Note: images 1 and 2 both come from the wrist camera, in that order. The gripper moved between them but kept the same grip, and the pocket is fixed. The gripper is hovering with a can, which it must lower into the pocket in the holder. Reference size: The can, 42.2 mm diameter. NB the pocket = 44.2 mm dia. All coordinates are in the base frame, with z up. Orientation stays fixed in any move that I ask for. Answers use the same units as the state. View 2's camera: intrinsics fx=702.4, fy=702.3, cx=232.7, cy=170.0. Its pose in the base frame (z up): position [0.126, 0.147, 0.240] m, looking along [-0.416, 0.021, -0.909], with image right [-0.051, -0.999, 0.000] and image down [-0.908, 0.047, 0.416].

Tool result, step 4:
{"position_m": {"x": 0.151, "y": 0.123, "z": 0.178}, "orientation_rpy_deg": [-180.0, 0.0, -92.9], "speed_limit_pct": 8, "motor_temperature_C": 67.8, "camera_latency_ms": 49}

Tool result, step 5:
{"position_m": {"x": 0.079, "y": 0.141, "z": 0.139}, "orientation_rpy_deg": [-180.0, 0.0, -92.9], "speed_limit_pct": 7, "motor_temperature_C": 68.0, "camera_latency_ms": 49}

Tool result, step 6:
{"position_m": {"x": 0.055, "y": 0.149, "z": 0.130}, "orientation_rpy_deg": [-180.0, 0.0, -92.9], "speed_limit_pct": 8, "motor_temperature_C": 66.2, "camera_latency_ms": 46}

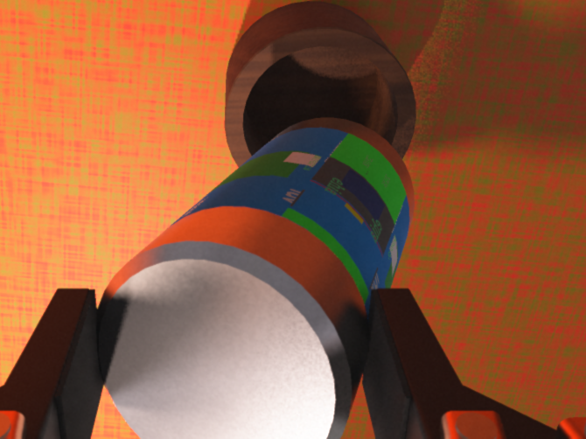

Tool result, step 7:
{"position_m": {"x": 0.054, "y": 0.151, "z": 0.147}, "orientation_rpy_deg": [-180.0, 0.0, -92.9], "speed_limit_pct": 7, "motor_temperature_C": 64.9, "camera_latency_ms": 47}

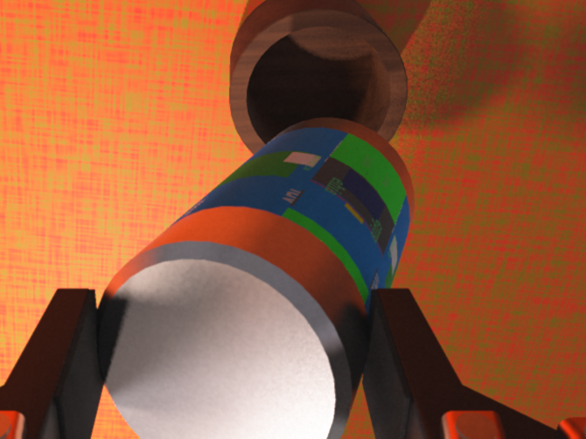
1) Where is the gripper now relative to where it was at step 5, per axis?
{"x": -0.025, "y": 0.010, "z": 0.008}
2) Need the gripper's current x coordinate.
0.054 m
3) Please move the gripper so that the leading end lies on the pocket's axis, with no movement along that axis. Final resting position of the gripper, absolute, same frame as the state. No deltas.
{"x": 0.066, "y": 0.150, "z": 0.147}
